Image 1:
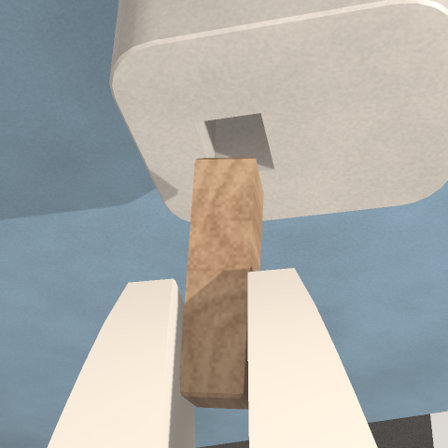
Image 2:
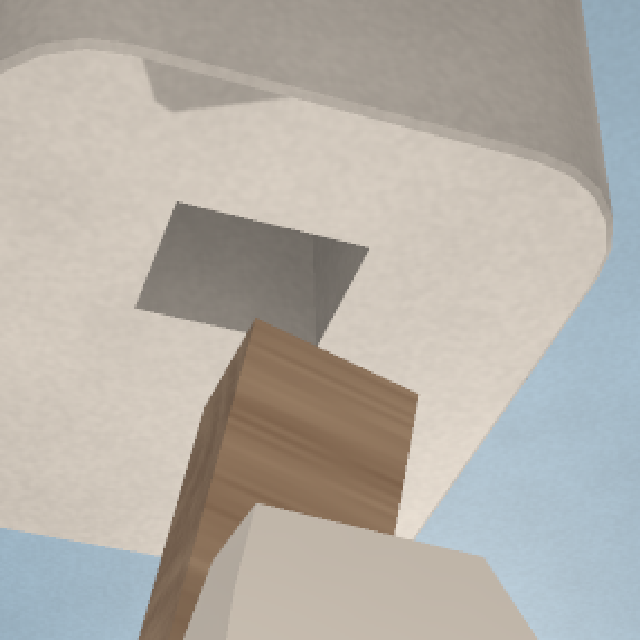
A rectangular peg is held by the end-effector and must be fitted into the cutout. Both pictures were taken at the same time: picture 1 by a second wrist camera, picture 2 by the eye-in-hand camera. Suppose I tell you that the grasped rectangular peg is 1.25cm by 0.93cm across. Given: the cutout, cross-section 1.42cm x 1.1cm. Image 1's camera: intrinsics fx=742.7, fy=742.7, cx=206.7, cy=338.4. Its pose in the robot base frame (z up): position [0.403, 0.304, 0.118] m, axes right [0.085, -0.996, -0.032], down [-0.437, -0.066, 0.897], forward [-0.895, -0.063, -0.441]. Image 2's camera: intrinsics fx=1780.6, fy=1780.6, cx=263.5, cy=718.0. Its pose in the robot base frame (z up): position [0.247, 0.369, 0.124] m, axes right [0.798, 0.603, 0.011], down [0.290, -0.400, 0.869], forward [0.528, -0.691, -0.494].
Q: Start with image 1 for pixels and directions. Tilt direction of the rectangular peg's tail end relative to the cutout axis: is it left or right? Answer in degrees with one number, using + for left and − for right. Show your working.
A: Tip at x=231, y=173
30 mm back along its center line: x=219, y=358
If it were straight, that would be at x=227, y=343
The difference has a component of 7.6 px left
At about 6.87 px/mm, that's 7.6 / 6.87 = 1.1 mm
Its tail end leans asin(1.1 / 30) = 2° that way, so its tip points right
=> 2

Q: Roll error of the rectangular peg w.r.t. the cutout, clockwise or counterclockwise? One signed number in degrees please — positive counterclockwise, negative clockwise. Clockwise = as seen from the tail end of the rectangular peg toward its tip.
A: -5

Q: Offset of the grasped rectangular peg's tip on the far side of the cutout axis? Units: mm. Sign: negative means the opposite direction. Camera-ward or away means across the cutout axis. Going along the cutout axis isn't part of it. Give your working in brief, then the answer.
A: Image 1: tip at x=231, y=173, cutout at x=235, y=146
Image 2: tip at x=311, y=395, cutout at x=249, y=278
Let g be the gap along the axis, d the offset away from image 1's camera, and s the offset to the right in image 1
s ≈ -0.7 mm
In image 1 it looks 4.2 mm out along the axis: 0.76 g + 0.65 d = 4.2
In image 2 it looks 8.0 mm out along the axis: 0.73 g - 0.36 d + 0.59 s = 8.0
Solving: g = 9.3 mm, d = -4.4 mm
=> -4.4

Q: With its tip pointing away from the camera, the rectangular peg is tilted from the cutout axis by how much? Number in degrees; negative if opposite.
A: -13
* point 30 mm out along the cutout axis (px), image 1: x=233, y=301
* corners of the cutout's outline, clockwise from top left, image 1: x=194, y=122, x=260, y=112, x=274, y=169, x=213, y=177
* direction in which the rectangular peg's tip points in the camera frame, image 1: [0.06, -0.97, 0.22]
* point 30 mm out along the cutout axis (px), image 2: x=253, y=631
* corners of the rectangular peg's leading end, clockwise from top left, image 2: x=261, y=321, x=409, y=390, x=357, y=464, x=215, y=400
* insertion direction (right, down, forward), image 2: [-0.01, -0.87, 0.49]
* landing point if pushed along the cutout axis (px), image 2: x=308, y=295
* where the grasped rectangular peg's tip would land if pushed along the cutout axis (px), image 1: x=232, y=128
